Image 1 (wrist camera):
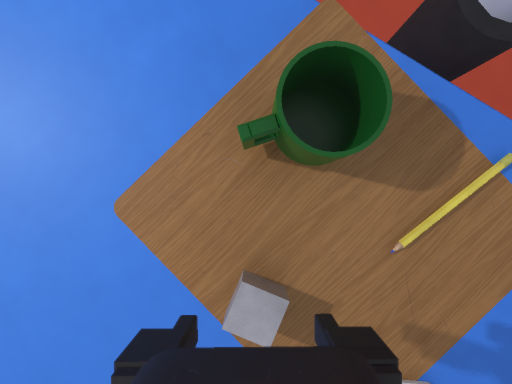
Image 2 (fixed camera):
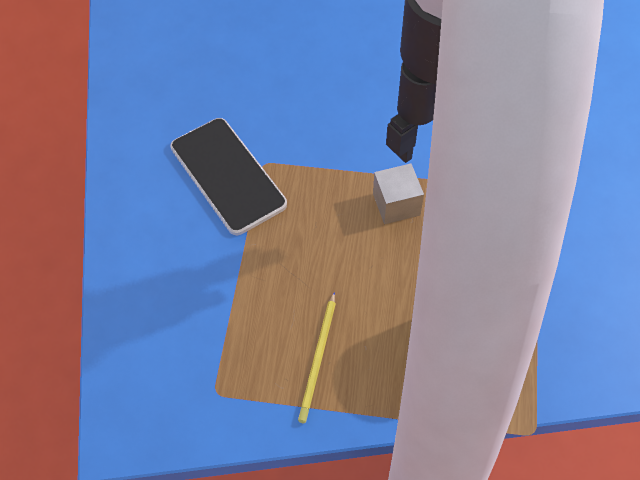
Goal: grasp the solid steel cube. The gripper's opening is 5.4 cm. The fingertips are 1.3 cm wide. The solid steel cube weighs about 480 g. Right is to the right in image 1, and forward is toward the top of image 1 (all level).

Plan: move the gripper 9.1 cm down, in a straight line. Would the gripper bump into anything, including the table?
No

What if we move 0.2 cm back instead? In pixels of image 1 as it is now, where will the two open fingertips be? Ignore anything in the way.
(197, 333) and (314, 332)

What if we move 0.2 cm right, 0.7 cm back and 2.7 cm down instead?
(210, 322) and (310, 321)

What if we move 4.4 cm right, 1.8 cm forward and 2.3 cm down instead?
(289, 278) and (391, 277)

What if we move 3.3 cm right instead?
(268, 328) and (384, 327)

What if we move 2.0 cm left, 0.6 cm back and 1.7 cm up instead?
(143, 359) and (273, 358)

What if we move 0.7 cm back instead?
(197, 342) and (314, 341)

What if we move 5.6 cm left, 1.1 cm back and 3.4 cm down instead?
(107, 323) and (204, 322)
